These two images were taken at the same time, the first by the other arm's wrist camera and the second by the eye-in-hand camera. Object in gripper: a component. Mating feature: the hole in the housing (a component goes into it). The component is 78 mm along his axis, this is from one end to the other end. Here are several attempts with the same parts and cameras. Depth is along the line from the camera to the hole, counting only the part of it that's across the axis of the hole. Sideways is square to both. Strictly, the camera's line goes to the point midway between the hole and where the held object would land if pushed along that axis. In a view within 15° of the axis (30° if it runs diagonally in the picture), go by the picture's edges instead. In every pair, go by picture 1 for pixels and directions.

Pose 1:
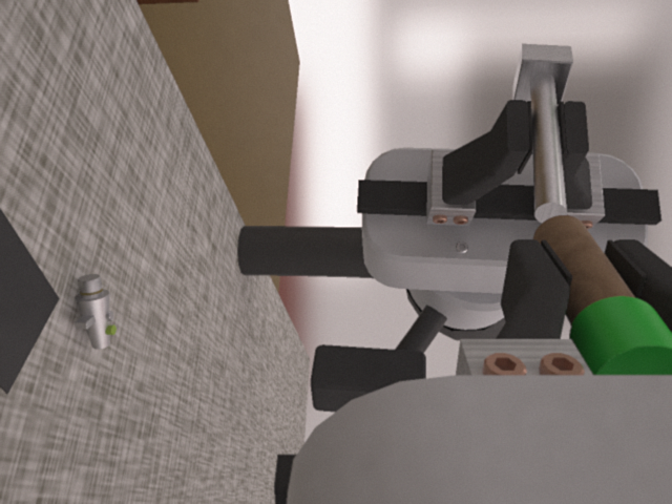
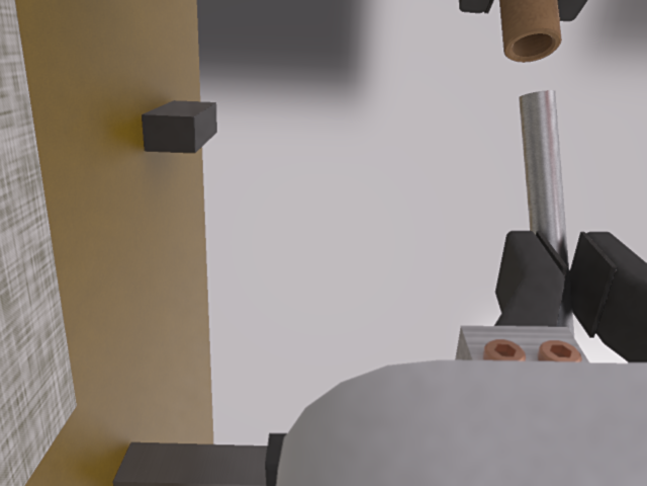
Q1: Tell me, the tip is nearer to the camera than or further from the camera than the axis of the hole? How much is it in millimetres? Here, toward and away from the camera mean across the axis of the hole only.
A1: nearer, 0.8 mm

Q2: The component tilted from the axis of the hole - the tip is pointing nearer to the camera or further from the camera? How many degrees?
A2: further, 12°

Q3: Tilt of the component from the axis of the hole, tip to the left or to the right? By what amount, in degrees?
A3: left, 17°

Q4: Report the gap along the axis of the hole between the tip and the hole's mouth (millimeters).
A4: 11.6 mm

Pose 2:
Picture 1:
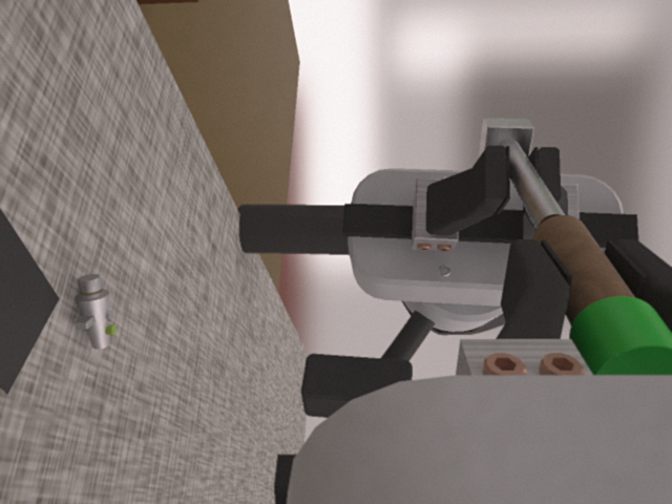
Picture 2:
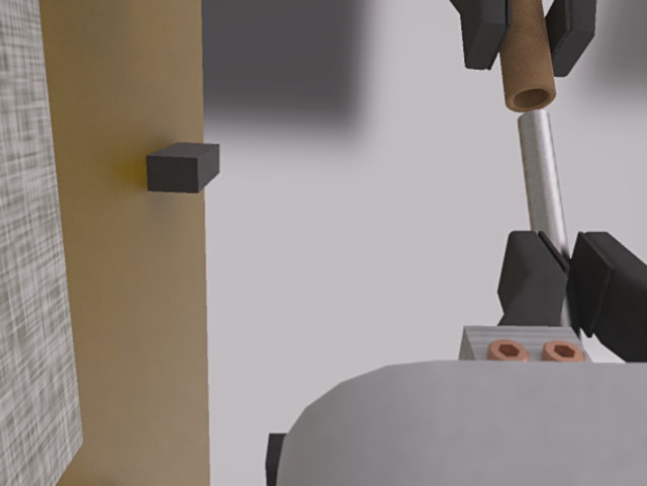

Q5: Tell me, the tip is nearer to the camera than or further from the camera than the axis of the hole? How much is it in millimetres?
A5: 0.0 mm

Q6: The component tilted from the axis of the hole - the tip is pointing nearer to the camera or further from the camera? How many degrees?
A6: 0°

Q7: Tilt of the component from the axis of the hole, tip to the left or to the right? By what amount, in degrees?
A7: 0°

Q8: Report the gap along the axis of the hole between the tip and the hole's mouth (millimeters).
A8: 5.6 mm

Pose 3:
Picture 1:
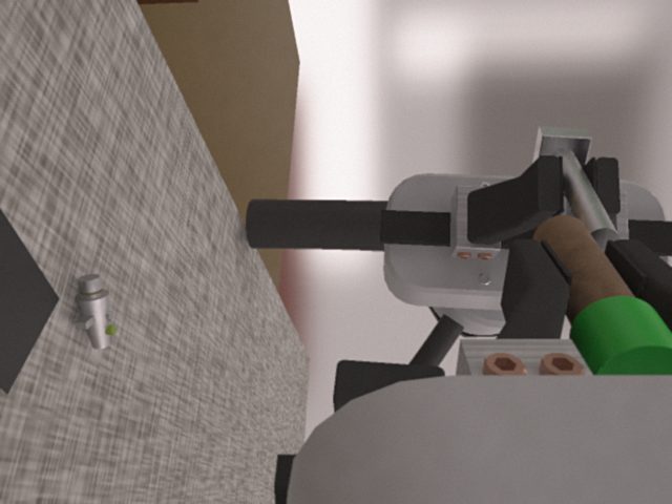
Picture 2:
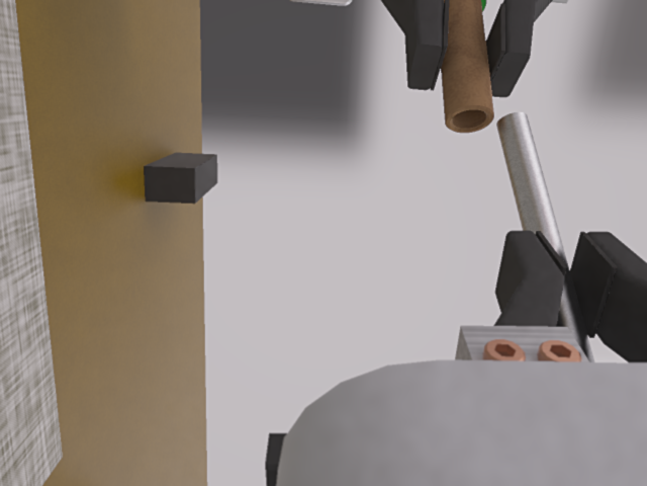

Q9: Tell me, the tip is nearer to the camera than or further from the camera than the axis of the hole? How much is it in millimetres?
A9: further, 7.5 mm

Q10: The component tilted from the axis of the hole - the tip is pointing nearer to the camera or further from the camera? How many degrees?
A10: nearer, 4°

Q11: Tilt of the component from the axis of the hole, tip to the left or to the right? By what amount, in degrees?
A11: left, 5°

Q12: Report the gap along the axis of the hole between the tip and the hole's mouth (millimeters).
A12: 0.6 mm

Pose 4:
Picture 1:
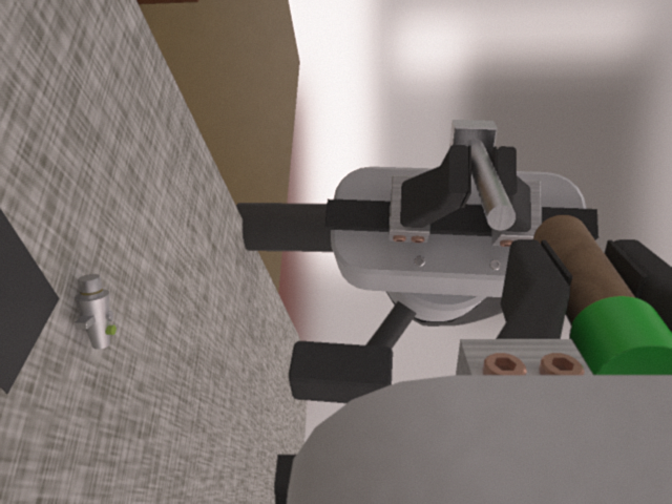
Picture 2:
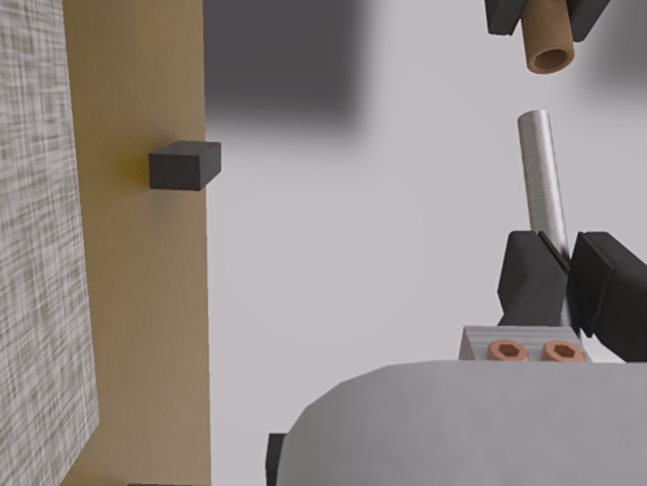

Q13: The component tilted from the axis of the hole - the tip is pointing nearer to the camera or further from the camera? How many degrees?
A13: 0°

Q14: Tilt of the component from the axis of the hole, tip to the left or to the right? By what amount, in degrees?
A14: 0°

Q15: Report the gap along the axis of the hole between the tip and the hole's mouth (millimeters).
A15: 22.6 mm
